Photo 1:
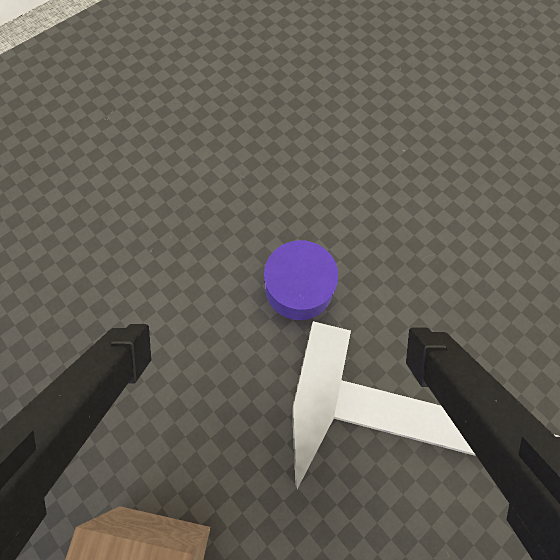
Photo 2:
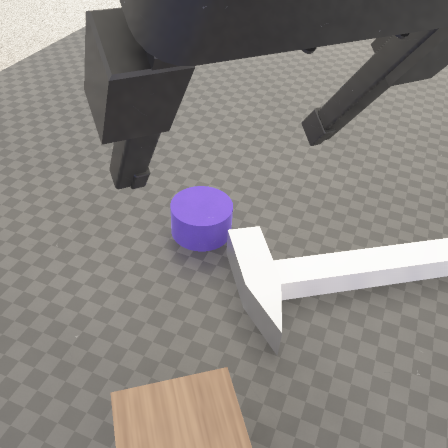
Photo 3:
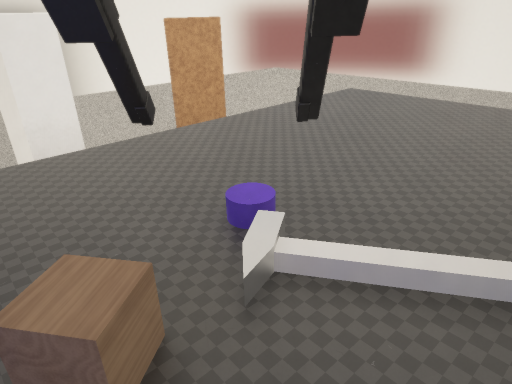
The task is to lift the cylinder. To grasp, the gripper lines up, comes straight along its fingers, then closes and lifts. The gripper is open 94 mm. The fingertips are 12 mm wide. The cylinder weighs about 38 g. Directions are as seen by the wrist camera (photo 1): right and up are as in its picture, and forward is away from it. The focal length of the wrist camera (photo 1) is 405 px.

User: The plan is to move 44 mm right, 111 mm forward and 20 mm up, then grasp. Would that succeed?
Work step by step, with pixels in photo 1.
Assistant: Open fingertips: (275, 284) and (422, 286)
Their height above the table: 16 mm
Way in: a finger hits the cylinder at (273, 296).
Answer: No.
